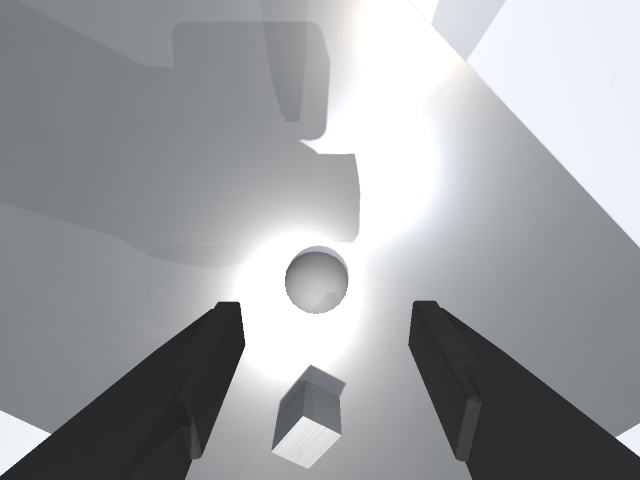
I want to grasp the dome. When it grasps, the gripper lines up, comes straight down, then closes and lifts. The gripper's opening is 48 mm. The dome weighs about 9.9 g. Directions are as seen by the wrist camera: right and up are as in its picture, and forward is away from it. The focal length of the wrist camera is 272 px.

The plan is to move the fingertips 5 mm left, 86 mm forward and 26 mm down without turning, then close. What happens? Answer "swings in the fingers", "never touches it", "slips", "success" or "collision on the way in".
never touches it
